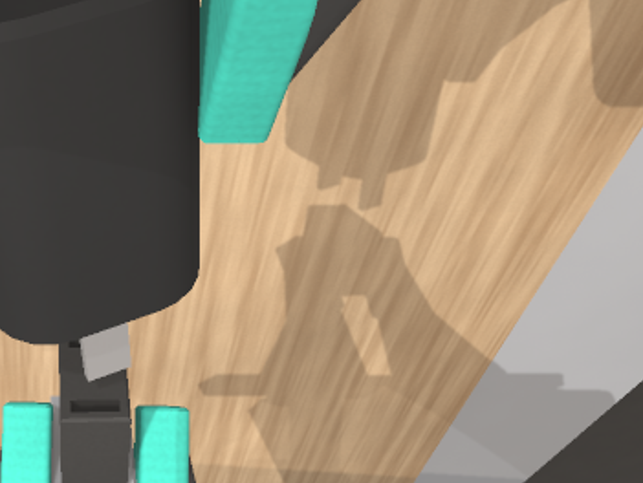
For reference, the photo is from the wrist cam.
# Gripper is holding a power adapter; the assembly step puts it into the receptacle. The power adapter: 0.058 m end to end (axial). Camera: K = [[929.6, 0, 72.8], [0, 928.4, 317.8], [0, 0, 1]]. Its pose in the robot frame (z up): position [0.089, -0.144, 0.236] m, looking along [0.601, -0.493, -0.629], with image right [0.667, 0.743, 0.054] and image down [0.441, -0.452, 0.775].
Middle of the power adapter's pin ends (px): (91, 339)
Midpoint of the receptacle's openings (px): (93, 372)
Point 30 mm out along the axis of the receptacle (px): (96, 209)
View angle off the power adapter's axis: 40°
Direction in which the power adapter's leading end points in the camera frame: [0.10, 0.66, 0.75]
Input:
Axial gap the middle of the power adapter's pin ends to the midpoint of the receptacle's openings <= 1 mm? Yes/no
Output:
No
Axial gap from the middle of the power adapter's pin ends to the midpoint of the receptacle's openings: 7.0 mm
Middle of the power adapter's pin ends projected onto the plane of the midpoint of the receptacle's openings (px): (91, 373)
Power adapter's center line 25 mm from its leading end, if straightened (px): (94, 196)
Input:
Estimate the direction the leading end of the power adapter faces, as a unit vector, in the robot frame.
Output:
[0.81, -0.59, 0.05]
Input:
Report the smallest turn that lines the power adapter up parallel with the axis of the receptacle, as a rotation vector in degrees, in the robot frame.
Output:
[-2, -4, -6]
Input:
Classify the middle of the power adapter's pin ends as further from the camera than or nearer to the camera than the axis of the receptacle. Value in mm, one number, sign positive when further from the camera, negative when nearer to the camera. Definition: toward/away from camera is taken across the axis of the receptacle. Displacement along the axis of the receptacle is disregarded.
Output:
-0.1
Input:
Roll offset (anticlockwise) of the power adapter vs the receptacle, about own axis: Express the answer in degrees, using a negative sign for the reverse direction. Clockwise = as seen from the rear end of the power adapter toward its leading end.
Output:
19
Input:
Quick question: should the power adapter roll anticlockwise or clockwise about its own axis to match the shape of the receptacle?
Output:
Clockwise
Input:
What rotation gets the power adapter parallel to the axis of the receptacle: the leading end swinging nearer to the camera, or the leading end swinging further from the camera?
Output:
Nearer
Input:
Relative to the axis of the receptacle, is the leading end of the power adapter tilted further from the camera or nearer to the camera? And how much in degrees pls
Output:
5° further
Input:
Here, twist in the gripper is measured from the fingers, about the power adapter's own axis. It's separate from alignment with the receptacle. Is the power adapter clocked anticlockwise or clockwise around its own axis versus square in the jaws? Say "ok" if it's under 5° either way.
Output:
Anticlockwise
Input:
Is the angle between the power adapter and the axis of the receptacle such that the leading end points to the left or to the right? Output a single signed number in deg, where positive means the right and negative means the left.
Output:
6
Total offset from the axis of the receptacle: 0.3 mm
